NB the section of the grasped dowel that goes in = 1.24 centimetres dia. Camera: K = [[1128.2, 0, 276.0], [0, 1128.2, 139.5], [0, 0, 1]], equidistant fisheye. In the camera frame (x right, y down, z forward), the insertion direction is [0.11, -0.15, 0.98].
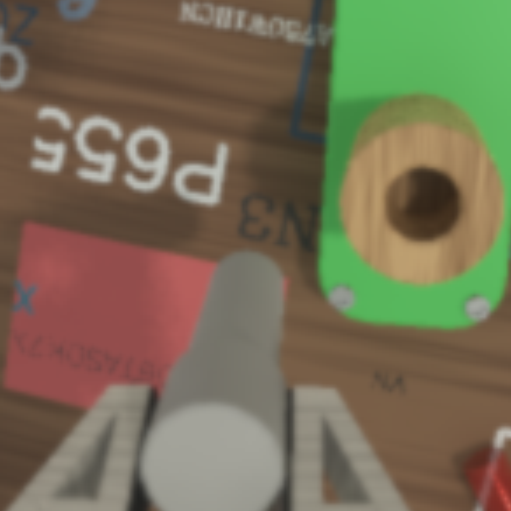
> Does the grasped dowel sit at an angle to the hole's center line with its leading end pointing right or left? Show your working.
Leading end at (247, 287)
50 mm back along its center line: (227, 389)
If it were straight, that would be at (192, 396)
The difference has a component of 34.6 px right
At about 7.95 px/mm, that's 34.6 / 7.95 = 4.4 mm
Its back end leans asin(4.4 / 50) = 5° that way, so its leading end points left
Final answer: Left
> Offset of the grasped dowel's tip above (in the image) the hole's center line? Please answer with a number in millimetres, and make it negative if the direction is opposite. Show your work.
Leading end at (247, 287), hole at (422, 205)
Gap along the axis ≈ 1.1 mm
Pushed straight in, it lands at (248, 285)
Its miss has a component of 83.8 px down in the image
Scale that way ≈ 5.88 px/mm
Offset = 83.8 / 5.88 = 14.3 mm
Final answer: -14.3
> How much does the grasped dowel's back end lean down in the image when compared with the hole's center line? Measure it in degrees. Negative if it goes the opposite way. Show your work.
Leading end at (247, 287)
50 mm back along its center line: (227, 389)
If it were straight, that would be at (192, 396)
The difference has a component of 7.9 px up in the image
At about 7.44 px/mm, that's 7.9 / 7.44 = 1.1 mm
Its back end leans asin(1.1 / 50) = 1° that way, so its leading end points down in the image
Final answer: -1
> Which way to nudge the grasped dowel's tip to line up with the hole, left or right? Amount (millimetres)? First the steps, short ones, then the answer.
Leading end at (247, 287), hole at (422, 205)
Gap along the axis ≈ 1.1 mm
Pushed straight in, it lands at (248, 285)
Its miss has a component of 174.1 px left
Scale that way ≈ 6.05 px/mm
Offset = 174.1 / 6.05 = 28.8 mm
Final answer: Right, 28.8 mm
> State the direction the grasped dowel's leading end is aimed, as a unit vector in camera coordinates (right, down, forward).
[0.02, -0.13, 0.99]
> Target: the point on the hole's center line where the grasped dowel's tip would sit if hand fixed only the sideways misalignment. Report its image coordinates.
(422, 207)
